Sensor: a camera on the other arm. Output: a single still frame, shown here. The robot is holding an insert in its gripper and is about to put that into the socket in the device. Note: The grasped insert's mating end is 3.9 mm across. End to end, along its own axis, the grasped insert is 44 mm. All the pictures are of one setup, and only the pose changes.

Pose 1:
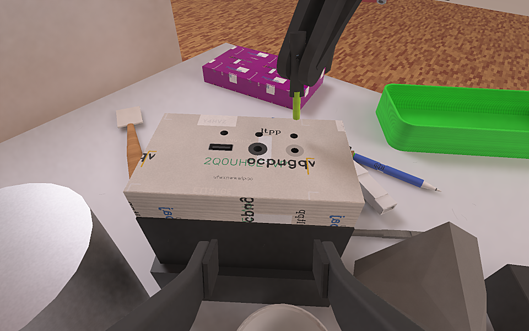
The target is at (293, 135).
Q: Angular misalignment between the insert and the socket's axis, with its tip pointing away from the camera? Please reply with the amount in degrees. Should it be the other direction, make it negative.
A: -0.3
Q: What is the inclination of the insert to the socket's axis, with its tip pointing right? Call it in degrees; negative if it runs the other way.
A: 5.4
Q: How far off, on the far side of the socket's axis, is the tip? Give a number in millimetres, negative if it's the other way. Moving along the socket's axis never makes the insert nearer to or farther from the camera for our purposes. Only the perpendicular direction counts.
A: 0.2
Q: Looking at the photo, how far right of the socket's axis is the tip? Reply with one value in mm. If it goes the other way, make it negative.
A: 0.1
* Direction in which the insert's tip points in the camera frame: [0.07, 0.72, 0.69]

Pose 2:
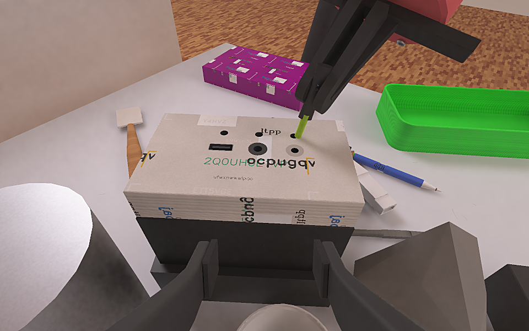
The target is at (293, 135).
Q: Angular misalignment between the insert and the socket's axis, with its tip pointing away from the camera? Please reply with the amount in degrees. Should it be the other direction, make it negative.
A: 2.2
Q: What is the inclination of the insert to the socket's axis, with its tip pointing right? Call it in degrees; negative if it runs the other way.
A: -9.9
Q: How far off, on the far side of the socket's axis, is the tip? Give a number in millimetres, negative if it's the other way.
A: -0.6
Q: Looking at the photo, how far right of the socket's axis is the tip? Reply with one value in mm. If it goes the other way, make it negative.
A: 2.2
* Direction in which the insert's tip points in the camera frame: [-0.19, 0.65, 0.74]

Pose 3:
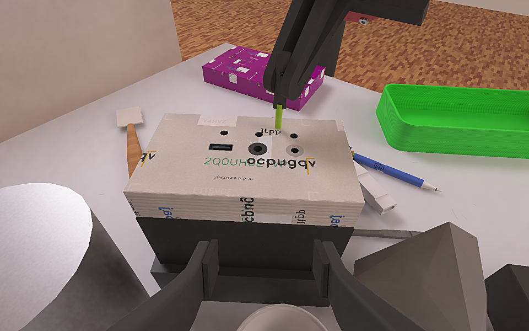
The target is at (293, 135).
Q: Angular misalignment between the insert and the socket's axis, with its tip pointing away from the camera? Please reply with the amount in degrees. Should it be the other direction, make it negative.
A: 0.7
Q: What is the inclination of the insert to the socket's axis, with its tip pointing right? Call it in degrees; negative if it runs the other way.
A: 0.1
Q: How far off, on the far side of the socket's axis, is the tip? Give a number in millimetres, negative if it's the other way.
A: 4.7
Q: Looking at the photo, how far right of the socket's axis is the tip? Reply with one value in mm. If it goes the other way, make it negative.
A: -9.6
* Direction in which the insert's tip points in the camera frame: [-0.02, 0.70, 0.72]

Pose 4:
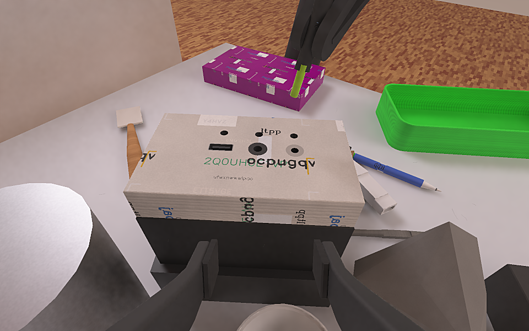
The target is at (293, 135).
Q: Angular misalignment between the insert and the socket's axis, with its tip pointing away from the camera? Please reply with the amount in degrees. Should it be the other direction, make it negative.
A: -3.9
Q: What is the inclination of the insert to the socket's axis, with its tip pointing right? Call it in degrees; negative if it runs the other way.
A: -10.4
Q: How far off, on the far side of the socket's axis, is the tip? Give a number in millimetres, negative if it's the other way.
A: -1.8
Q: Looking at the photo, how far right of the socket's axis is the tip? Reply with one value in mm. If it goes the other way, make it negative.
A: -2.6
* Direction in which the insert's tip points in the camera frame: [-0.21, 0.72, 0.66]

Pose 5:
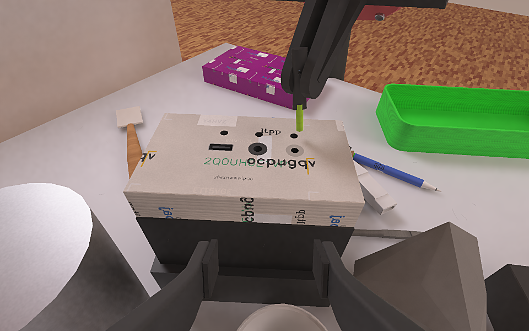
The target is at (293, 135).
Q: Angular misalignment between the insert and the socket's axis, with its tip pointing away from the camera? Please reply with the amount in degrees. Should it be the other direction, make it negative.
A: -1.6
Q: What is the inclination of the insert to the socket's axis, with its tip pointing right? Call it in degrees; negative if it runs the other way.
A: 6.8
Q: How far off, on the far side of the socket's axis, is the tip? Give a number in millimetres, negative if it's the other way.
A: -1.4
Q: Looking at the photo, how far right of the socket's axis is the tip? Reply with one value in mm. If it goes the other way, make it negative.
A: 2.7
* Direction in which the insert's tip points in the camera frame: [0.09, 0.74, 0.67]

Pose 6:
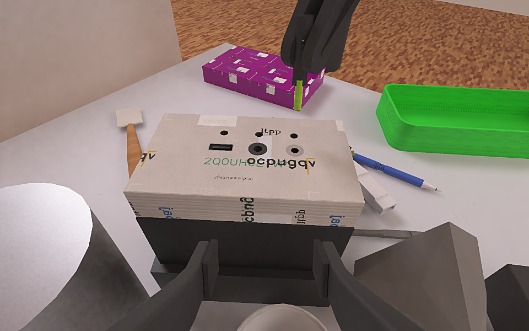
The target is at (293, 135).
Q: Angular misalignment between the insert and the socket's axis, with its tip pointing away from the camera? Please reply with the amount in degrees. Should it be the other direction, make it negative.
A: -0.5
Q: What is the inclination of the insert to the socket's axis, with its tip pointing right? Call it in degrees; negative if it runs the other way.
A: 2.3
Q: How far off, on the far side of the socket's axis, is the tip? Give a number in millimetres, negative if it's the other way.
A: -1.0
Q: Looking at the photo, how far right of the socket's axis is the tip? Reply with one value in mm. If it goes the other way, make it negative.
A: -0.1
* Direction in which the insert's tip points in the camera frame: [0.02, 0.72, 0.70]

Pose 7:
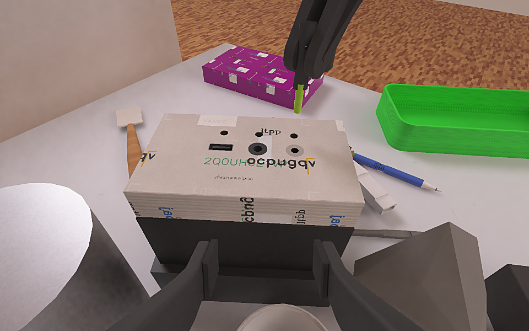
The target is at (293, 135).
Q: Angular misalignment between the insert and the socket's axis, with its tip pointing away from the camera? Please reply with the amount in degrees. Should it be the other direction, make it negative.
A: 0.0
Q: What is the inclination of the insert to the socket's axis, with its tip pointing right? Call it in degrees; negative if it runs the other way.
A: 0.0
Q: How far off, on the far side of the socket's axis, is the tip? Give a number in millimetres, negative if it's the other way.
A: 0.0
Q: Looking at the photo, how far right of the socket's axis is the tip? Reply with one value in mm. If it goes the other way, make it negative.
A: 0.0
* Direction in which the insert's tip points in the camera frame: [-0.02, 0.71, 0.71]

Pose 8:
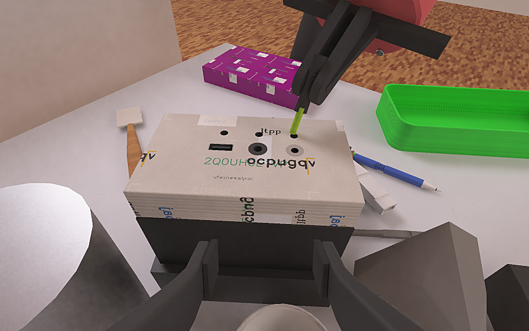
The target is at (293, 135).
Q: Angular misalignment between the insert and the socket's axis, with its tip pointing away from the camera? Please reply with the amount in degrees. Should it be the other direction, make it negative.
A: -11.9
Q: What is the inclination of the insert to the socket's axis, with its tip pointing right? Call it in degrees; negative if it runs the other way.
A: -12.0
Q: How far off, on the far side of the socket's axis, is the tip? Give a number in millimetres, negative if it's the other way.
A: 1.7
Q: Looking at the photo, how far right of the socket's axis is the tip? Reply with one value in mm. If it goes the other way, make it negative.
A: -1.1
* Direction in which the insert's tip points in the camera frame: [-0.26, 0.79, 0.55]
